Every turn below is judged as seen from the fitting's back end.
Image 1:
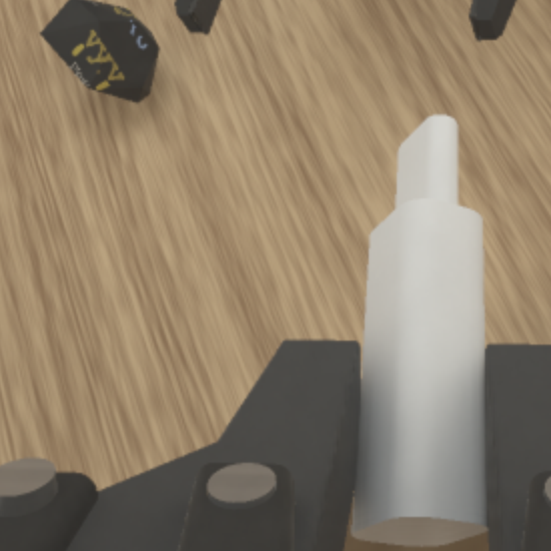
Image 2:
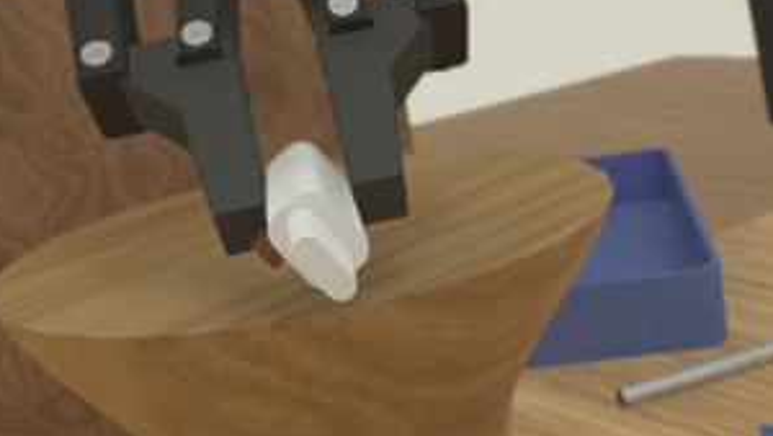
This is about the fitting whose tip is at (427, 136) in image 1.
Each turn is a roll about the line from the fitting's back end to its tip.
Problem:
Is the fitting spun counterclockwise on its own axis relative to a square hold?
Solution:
No
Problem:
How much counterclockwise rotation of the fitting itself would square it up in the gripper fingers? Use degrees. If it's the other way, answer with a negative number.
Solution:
29
